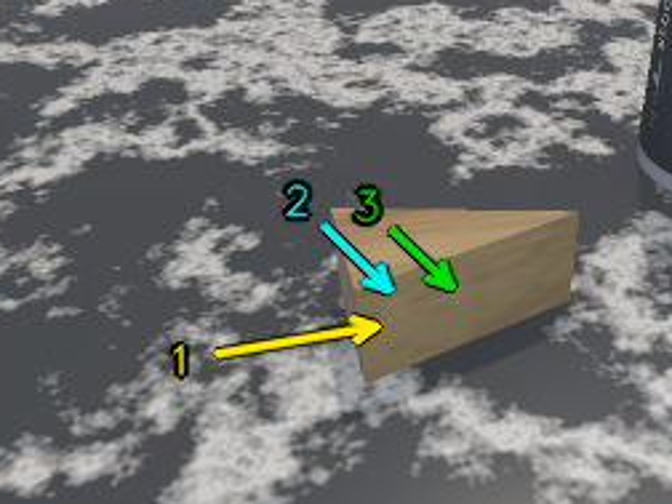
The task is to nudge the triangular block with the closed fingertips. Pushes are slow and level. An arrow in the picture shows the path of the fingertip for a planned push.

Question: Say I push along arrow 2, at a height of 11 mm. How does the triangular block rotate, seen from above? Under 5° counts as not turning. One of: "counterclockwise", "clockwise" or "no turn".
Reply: counterclockwise
